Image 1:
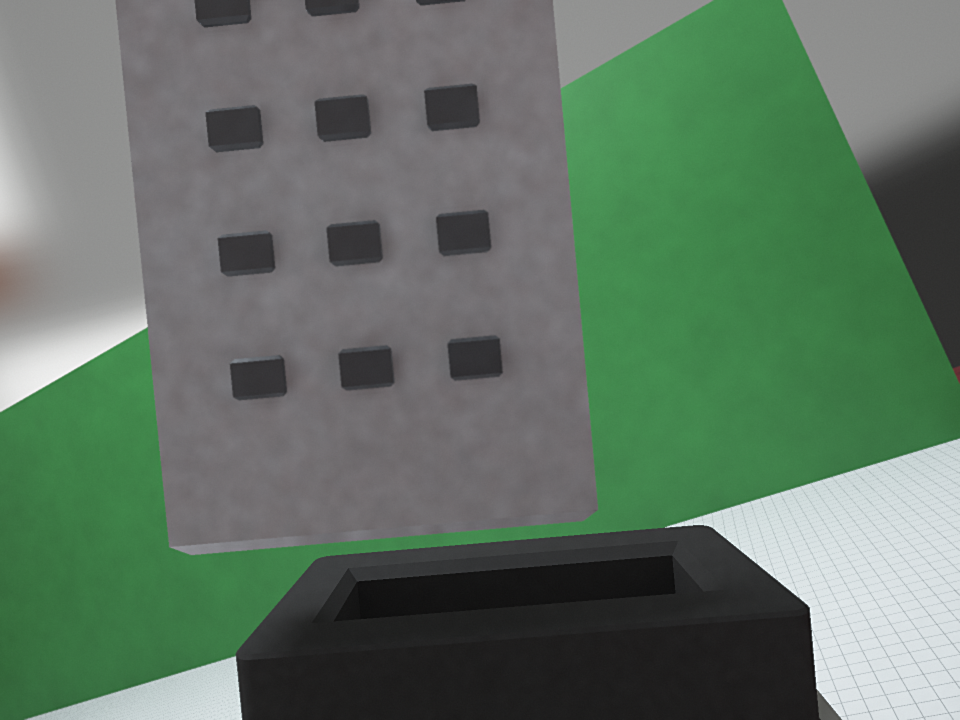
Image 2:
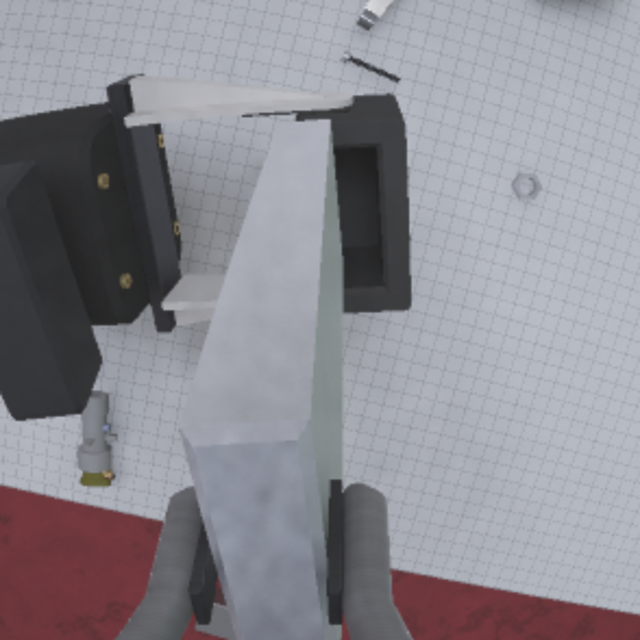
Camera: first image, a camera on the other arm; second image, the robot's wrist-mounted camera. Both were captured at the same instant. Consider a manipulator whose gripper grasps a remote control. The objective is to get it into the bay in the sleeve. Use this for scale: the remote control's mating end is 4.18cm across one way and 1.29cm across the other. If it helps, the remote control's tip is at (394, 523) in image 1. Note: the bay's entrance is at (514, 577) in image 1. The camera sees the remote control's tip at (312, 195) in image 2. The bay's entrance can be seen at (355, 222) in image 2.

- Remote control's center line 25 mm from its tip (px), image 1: (372, 291)
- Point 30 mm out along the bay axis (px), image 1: (492, 338)
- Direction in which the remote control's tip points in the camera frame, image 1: [0.09, 1.00, 0.01]
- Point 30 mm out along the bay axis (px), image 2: (357, 264)
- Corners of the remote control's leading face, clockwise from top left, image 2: (284, 126), (325, 123), (337, 261), (300, 263)
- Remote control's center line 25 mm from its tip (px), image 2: (308, 229)
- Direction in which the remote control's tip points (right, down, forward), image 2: [0.03, -0.66, 0.75]
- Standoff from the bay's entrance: 10.9 mm
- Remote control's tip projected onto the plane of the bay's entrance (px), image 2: (313, 183)
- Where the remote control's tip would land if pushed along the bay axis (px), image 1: (403, 623)
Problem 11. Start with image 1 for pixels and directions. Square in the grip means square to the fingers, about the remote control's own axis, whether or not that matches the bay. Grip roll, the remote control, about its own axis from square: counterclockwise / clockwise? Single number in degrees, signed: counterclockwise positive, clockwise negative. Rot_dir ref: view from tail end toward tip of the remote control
3
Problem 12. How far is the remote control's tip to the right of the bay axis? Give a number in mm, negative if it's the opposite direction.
-13.2
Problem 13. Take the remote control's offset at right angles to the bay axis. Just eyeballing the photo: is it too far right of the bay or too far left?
It's too far left.
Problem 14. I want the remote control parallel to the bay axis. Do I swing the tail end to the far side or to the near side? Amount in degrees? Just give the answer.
0°
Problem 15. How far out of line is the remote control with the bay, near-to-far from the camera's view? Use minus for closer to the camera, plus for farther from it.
-9.5 mm
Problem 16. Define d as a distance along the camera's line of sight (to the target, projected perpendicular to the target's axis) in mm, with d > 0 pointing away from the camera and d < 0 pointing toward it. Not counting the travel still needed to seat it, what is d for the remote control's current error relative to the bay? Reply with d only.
-9.5
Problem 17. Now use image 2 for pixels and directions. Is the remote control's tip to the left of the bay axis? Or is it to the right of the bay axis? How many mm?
Left, 11.8 mm
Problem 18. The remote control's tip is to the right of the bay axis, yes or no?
No
